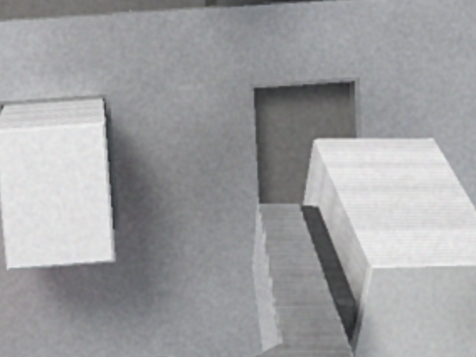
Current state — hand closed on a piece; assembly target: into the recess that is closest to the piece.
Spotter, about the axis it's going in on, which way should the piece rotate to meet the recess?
Counterclockwise

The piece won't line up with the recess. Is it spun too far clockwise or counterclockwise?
It's spun 6° too far clockwise.

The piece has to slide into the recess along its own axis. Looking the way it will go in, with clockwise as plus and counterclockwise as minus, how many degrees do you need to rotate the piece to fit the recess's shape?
-6°

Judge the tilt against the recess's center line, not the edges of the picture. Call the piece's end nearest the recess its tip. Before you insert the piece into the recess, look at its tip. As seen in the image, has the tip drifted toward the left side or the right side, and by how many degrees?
The left side, 4 degrees

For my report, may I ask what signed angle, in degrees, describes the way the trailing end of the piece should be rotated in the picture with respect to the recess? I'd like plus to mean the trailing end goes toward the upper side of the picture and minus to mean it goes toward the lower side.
+22°
